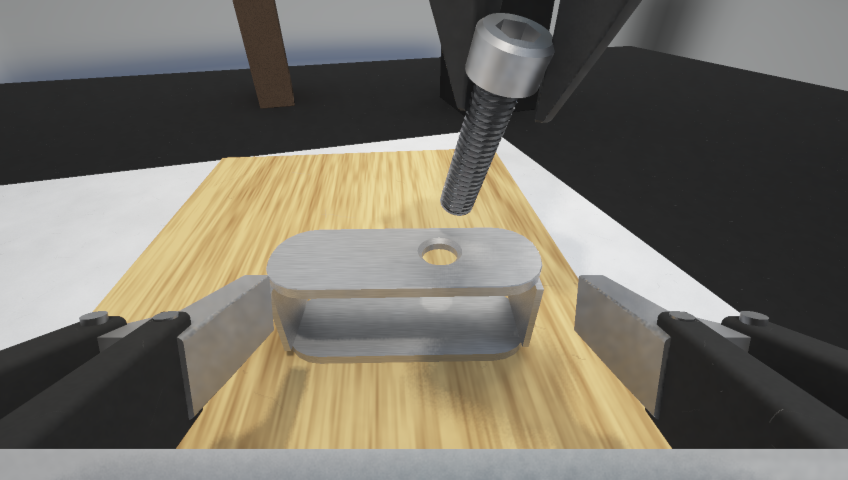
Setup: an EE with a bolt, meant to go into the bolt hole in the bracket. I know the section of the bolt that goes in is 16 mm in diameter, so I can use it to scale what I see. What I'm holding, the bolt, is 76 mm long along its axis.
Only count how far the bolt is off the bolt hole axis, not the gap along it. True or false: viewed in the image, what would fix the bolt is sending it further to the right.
False
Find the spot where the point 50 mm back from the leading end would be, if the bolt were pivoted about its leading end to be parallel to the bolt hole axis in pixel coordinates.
(462, 89)
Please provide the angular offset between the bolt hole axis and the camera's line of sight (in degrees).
52°
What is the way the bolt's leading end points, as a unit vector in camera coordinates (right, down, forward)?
[-0.17, 0.59, 0.79]
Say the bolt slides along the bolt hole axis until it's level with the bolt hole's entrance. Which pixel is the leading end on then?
(454, 232)
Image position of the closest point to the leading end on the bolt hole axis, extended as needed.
(440, 220)
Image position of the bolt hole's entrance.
(439, 250)
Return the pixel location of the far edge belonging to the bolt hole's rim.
(440, 240)
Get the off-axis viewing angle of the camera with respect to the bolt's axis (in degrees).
45°
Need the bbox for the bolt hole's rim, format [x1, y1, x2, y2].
[422, 240, 457, 262]
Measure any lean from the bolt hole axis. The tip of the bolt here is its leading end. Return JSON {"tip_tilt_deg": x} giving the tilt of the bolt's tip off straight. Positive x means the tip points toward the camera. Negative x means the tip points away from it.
{"tip_tilt_deg": -16}
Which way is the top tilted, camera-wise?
Toward the camera.
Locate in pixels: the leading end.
(456, 203)
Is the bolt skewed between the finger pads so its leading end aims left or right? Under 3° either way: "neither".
Left
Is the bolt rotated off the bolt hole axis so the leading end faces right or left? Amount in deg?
Left, 11°
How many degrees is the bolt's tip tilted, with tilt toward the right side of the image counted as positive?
-11°
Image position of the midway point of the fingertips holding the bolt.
(503, 116)
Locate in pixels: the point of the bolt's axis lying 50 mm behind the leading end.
(490, 108)
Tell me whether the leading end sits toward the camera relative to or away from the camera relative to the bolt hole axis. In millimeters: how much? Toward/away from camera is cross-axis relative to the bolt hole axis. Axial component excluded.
Away, 15 mm
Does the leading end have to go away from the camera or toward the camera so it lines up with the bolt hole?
Toward
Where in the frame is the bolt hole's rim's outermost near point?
(439, 262)
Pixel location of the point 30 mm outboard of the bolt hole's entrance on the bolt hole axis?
(441, 192)
